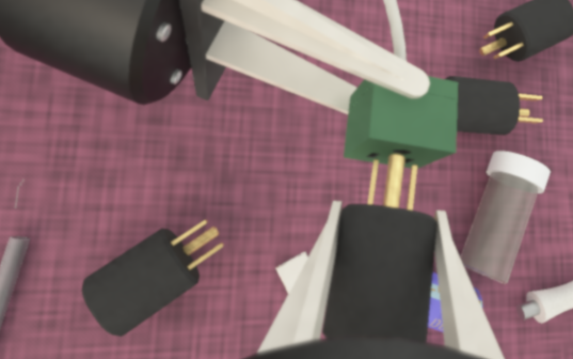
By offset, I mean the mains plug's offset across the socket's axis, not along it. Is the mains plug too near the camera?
Yes
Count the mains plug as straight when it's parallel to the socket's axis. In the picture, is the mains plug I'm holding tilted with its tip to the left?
No
